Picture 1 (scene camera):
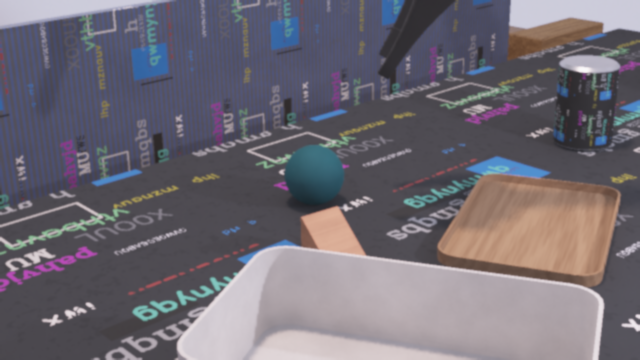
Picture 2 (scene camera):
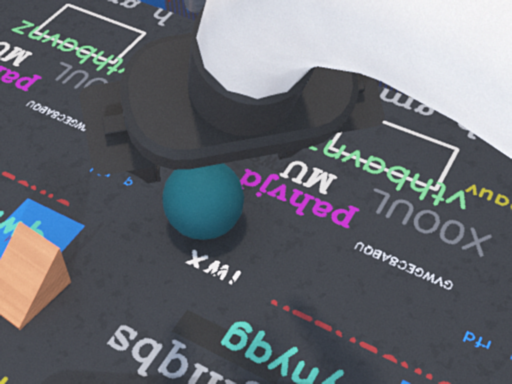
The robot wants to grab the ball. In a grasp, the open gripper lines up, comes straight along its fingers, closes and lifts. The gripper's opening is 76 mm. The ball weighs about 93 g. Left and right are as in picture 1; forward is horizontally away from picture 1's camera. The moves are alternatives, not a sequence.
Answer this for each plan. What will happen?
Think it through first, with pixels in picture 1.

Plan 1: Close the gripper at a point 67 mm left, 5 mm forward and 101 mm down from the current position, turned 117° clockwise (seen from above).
Open fingertips: [292, 149] and [351, 160]
Their height above the table: 57 mm
Way in: clear.
The fingers overlap it by 14 mm from their tips.
They meet a corner or a slope.
That's too steep for friction to hold.
Answer: It slips out of the fingers as they lift.

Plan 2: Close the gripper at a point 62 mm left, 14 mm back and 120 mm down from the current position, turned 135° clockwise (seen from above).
Open fingertips: [304, 167] and [350, 186]
Their height above the table: 38 mm
Way in: a finger hits the ball at [295, 152].
Answer: A finger hits the ball on the way in.

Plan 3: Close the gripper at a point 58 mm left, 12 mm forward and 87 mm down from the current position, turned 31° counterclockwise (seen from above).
Open fingertips: [314, 131] and [345, 150]
Their height above the table: 71 mm
Way in: clear.
Between the pads: nothing. They close 9 mm short of it.
Answer: The fingers miss it, and close on air.

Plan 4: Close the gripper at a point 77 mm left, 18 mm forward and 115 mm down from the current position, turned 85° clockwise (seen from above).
Open fingertips: [279, 163] and [346, 161]
Their height above the table: 43 mm
Way in: clear.
The fingers overlap it by 30 mm from their tips.
Width at the pads: 62 mm
Once gripped, the pads press on it about 15° from head-on.
Weight: about 93 g
Center of mass: [314, 175]
The pads can hold that.
Answer: It's held firmly, and lifts cleanly.

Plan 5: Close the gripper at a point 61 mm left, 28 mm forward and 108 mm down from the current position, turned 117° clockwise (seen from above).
Open fingertips: [298, 148] and [356, 159]
Their height above the table: 49 mm
Way in: clear.
The fingers overlap it by 21 mm from their tips.
They meet a corner or a slope.
That's too steep for friction to hold.
Answer: It slips out as the fingers close.
